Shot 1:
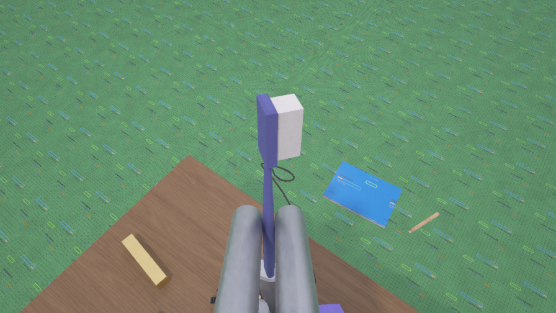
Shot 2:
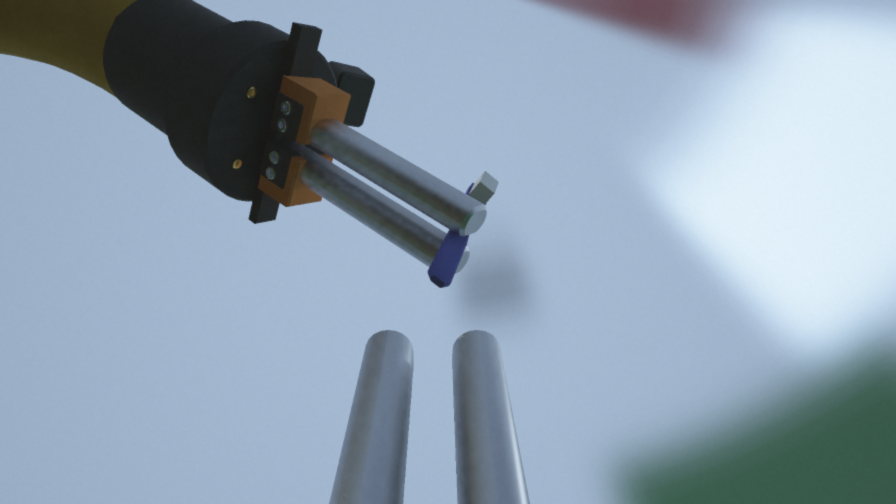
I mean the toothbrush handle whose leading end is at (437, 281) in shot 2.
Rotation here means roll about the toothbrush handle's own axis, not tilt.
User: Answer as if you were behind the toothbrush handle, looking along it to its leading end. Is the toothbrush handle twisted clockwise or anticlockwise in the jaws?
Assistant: Anticlockwise
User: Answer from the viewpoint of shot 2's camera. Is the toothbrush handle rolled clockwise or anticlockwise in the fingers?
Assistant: Clockwise
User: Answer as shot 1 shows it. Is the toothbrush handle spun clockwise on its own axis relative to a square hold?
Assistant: No
